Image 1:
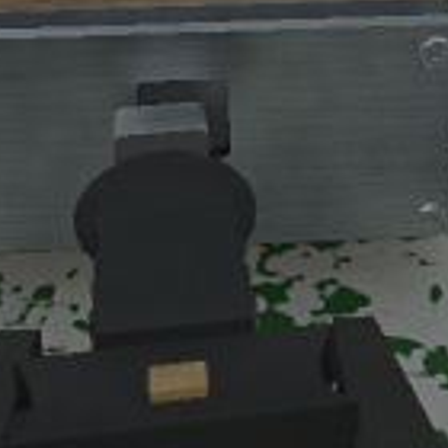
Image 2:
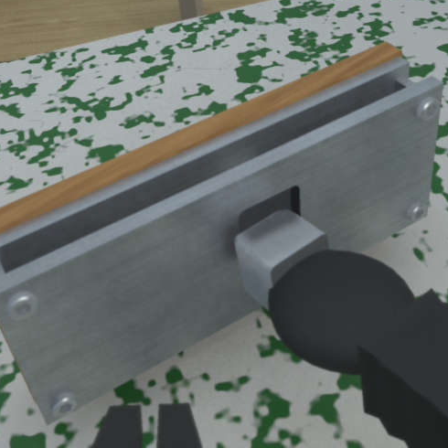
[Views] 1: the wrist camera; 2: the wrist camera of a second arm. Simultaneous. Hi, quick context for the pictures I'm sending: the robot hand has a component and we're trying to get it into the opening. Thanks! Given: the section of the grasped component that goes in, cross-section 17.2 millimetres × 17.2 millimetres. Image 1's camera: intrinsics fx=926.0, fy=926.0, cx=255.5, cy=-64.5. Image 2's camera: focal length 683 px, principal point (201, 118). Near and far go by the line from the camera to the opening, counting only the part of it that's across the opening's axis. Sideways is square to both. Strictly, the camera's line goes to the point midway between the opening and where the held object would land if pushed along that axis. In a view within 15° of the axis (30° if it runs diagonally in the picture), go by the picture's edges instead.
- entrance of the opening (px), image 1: (184, 120)
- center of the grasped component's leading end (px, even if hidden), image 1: (161, 140)
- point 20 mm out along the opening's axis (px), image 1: (179, 179)
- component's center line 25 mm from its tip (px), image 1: (165, 202)
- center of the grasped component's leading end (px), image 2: (261, 245)
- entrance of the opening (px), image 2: (271, 223)
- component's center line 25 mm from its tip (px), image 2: (331, 299)
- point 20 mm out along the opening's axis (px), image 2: (319, 275)
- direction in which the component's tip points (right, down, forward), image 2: [-0.55, -0.34, 0.76]
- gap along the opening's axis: 0.0023 m
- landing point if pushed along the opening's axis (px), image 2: (256, 239)
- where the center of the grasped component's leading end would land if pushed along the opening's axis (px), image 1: (161, 134)

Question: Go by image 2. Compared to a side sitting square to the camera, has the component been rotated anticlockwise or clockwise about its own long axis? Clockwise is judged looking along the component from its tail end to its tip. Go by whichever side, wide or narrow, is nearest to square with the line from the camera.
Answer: clockwise

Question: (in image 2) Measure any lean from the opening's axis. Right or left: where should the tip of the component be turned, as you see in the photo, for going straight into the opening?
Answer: right

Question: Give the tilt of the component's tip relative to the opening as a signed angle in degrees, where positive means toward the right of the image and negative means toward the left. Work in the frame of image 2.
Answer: -8.6°

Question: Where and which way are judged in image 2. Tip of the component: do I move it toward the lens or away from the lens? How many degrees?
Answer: Toward the lens, 4.2°

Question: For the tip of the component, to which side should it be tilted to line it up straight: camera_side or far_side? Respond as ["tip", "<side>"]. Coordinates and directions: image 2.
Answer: ["tip", "camera_side"]

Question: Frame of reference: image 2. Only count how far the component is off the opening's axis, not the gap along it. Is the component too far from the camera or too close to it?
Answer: Too far from the camera, by 0.8 mm.

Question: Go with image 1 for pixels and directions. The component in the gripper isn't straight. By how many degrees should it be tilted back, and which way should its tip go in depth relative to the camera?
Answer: 8.2°, tip toward the camera
